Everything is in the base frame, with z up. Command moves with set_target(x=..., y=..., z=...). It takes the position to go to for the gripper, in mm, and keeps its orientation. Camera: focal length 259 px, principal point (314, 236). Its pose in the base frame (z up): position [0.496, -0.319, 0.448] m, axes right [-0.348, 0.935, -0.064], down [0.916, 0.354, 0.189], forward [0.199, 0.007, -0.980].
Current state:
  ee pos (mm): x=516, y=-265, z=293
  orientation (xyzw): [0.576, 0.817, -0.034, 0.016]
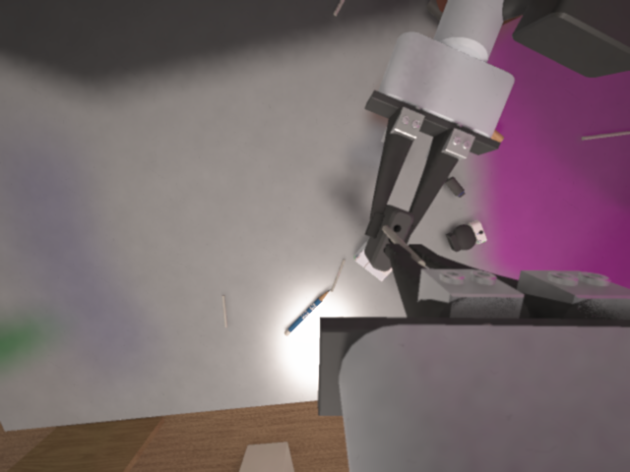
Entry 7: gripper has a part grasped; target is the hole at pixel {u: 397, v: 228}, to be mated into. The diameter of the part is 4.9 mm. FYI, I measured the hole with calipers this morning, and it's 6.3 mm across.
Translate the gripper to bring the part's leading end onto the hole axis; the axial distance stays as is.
set_target(x=513, y=-257, z=292)
